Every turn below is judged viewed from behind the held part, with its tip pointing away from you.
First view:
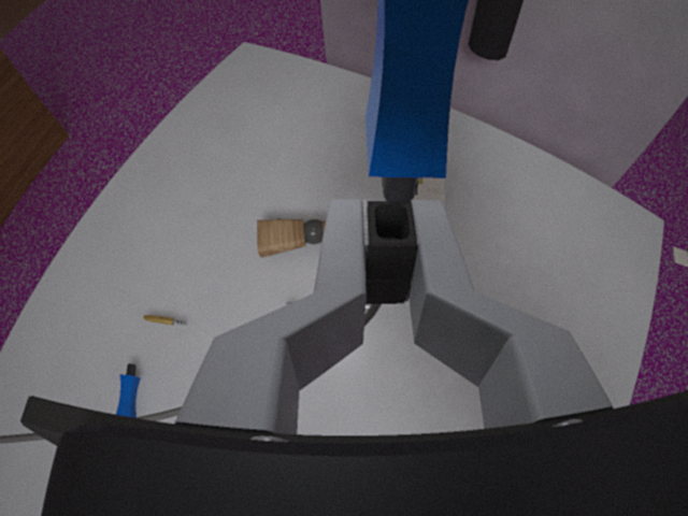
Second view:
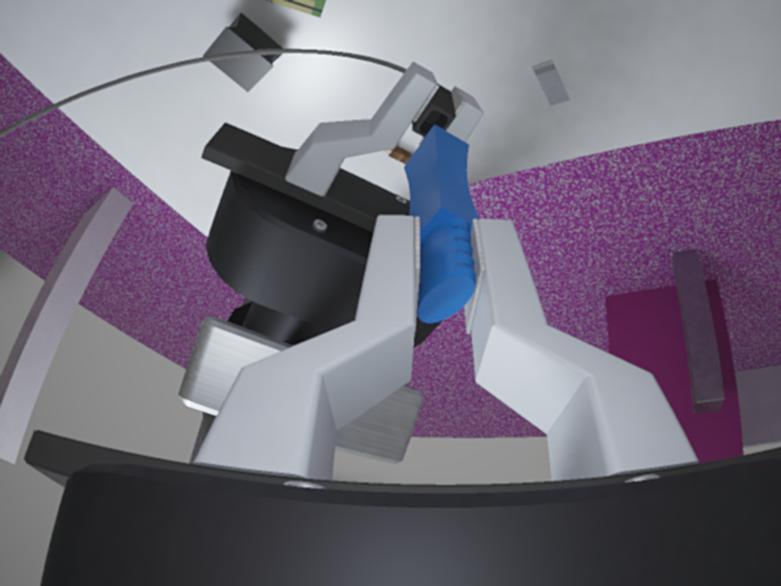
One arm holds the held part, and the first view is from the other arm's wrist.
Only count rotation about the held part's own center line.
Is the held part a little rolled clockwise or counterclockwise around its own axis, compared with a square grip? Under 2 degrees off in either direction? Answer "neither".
clockwise

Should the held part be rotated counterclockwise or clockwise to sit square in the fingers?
counterclockwise

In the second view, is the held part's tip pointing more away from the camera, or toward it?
away

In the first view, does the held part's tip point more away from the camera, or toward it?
away
